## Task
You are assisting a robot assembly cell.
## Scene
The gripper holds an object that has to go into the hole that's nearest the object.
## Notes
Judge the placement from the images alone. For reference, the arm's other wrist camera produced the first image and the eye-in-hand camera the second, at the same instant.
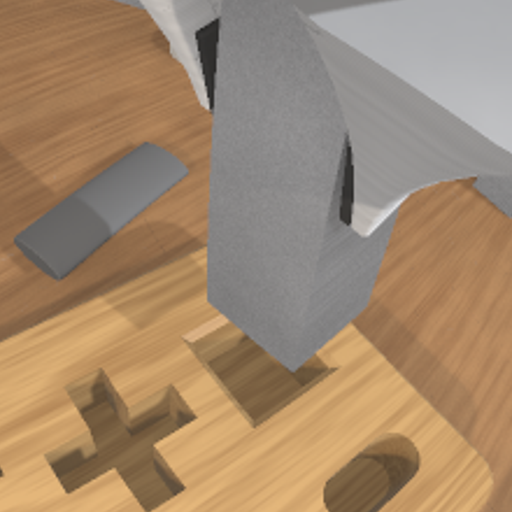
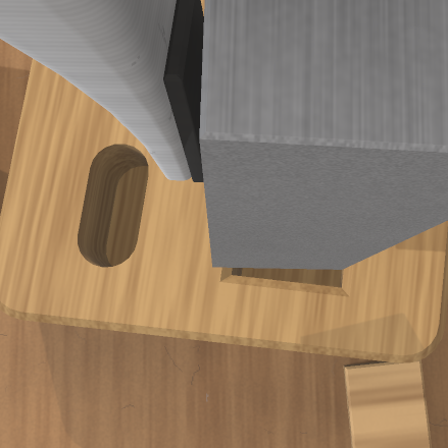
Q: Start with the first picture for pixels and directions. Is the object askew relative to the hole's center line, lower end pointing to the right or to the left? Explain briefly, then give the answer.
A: Lower end at (287, 305)
30 mm back along its center line: (308, 195)
If it were straight, that would be at (326, 209)
The difference has a component of 22.1 px to the left
At about 5.72 px/mm, that's 22.1 / 5.72 = 3.9 mm
Its tail end leans asin(3.9 / 30) = 7° that way, so its lower end points to the right
Answer: Right

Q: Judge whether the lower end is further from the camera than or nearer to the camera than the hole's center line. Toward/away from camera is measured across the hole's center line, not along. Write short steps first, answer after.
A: Lower end at (287, 305), hole at (262, 353)
Gap along the axis ≈ 23.9 mm
Pushed straight in, it lands at (267, 358)
Its miss has a component of 2.9 px nearer to the camera
Scale that way ≈ 3.4 px/mm
Offset = 2.9 / 3.4 = 0.9 mm
Answer: Nearer

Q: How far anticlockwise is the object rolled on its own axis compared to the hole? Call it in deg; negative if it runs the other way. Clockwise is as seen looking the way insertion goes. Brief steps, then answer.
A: Across its lower end, its midline runs from (247, 274) to (331, 339)
Matched to the hole, that would run from (251, 272) to (327, 342)
So it's rolled about 6° anticlockwise
Answer: 6

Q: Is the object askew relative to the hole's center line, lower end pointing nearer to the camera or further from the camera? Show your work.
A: If it were straight, the object would be seen about 36° from end-on
It's seen about 41° from end-on
Its tail end leans 41 - 36 = 5° further from the camera, so its lower end points nearer to the camera
Answer: Nearer
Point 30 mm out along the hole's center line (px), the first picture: (288, 283)
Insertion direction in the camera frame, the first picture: [-0.27, 0.69, 0.67]
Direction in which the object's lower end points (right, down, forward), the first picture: [-0.17, 0.77, 0.62]
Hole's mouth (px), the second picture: (293, 225)
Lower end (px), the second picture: (279, 205)
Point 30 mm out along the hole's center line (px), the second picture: (287, 199)
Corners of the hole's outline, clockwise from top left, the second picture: (245, 165), (354, 178), (342, 287), (230, 274)
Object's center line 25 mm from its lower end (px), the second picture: (294, 176)
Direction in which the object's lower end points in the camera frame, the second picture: [-0.18, 0.15, 0.97]
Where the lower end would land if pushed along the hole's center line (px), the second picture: (285, 225)
